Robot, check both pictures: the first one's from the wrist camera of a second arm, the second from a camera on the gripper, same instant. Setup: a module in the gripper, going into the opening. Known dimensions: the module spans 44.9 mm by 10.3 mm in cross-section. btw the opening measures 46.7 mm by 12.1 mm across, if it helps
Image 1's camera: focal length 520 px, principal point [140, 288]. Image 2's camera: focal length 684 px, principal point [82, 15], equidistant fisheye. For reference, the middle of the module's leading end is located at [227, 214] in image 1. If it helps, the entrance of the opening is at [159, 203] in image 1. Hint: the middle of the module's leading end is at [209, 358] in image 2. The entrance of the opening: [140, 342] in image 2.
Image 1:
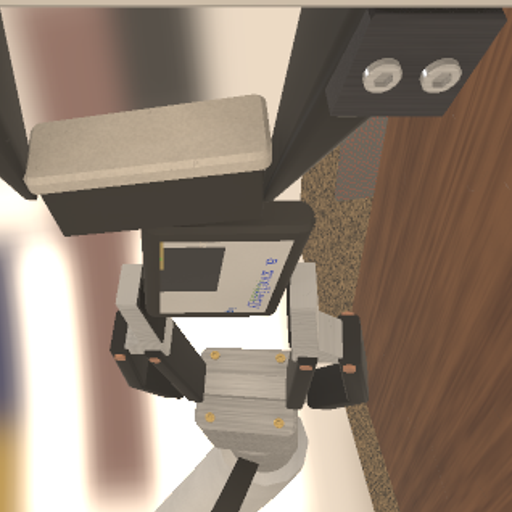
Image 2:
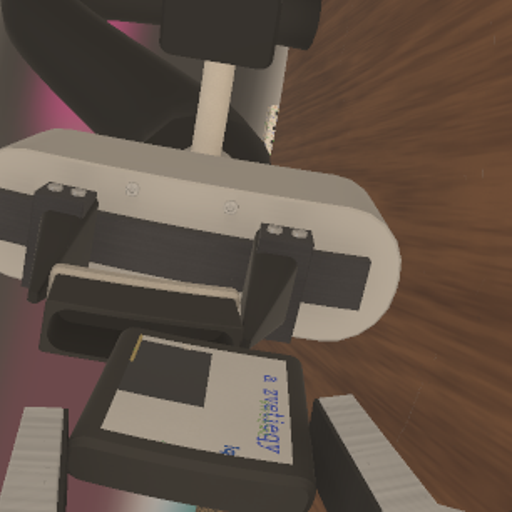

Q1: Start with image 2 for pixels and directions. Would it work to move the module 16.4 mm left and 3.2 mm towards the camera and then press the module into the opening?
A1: No. Swing the module's tail end 8° right and 3° away from the camera, pivoting on its leading end. Then make that move, and slide it straight in.

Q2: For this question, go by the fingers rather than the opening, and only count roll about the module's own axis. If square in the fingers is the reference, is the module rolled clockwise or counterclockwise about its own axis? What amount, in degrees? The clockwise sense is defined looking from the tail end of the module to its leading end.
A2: 8° clockwise
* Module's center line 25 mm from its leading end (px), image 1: [218, 263]
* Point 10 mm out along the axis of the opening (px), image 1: [165, 225]
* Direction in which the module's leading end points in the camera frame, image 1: [-0.04, -0.47, -0.88]
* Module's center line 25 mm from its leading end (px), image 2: [201, 409]
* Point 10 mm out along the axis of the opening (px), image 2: [140, 361]
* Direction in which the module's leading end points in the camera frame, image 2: [0.24, 0.04, 0.97]
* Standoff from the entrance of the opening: 6.0 mm
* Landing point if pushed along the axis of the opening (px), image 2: [207, 347]
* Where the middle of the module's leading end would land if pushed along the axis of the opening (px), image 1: [226, 200]
